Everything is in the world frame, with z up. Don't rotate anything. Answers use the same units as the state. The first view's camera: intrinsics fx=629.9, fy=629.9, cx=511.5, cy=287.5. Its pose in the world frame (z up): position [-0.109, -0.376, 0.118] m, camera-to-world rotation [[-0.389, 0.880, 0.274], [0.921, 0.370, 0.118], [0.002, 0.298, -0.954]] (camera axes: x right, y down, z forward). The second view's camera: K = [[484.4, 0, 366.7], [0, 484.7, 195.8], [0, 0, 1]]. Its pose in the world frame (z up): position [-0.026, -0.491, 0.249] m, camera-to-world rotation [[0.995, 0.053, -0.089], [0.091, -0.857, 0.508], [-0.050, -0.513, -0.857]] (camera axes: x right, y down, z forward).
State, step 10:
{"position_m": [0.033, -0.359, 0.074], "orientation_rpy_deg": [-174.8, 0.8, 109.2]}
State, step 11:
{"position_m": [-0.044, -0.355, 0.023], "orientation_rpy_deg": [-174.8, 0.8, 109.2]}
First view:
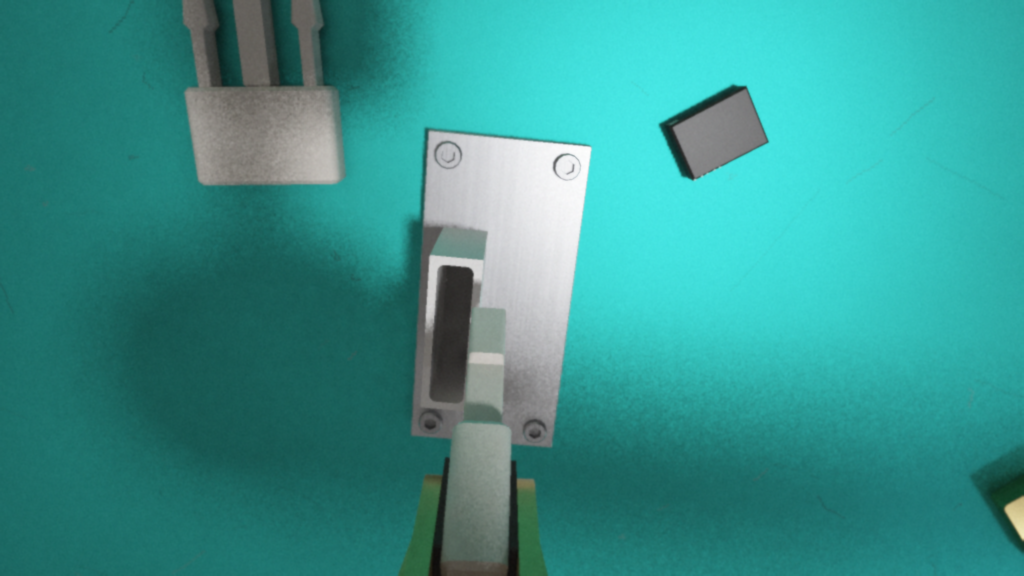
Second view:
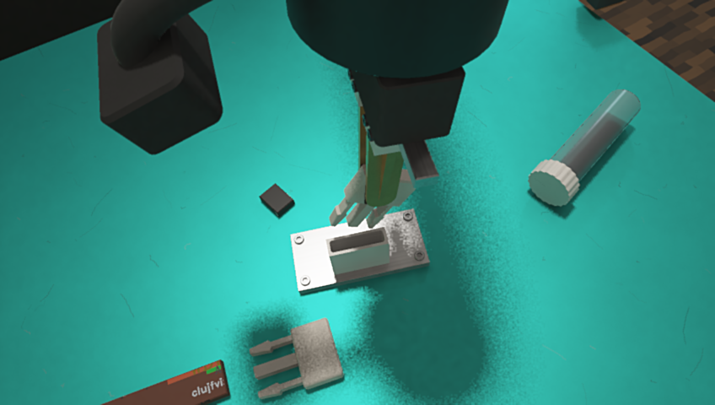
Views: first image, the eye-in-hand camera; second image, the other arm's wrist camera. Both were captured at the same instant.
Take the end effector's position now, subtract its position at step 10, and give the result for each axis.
[-0.077, 0.004, -0.051]
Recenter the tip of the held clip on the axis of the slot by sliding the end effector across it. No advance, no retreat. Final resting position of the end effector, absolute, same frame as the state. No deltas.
[-0.040, -0.363, 0.023]
